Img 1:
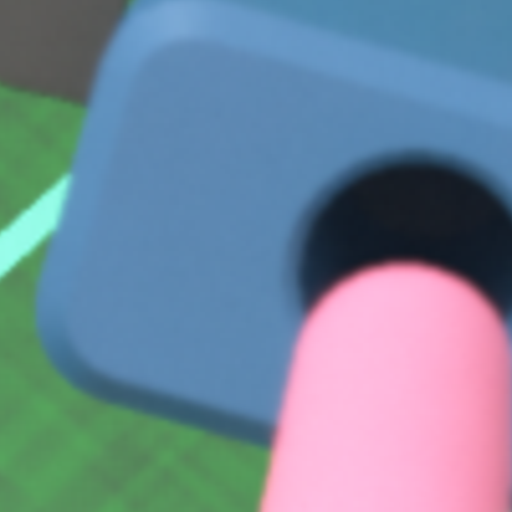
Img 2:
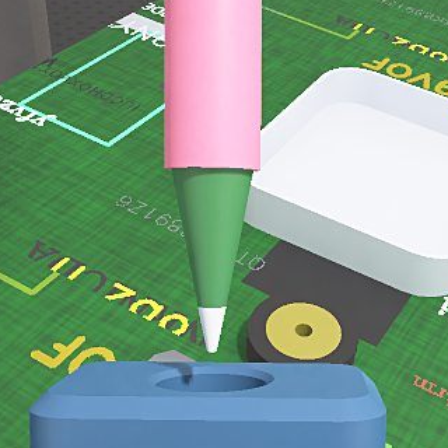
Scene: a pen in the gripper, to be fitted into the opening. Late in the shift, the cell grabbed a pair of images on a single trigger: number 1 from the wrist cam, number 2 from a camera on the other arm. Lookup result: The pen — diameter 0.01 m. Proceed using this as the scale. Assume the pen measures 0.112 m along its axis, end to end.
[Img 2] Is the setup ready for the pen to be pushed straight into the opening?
Yes. It's lined up and straight, so slide it straight in.
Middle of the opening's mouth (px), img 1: [415, 280]
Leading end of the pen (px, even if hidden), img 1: [414, 291]
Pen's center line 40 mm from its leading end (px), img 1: [391, 481]
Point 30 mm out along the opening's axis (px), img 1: [399, 412]
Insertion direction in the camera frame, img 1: [-0.03, -0.17, 0.99]
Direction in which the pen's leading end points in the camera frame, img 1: [-0.03, -0.17, 0.99]
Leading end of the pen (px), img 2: [211, 351]
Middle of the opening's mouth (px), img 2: [211, 378]
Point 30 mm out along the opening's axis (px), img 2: [213, 95]
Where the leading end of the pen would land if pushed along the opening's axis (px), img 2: [211, 378]
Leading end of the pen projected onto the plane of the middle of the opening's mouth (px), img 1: [415, 280]
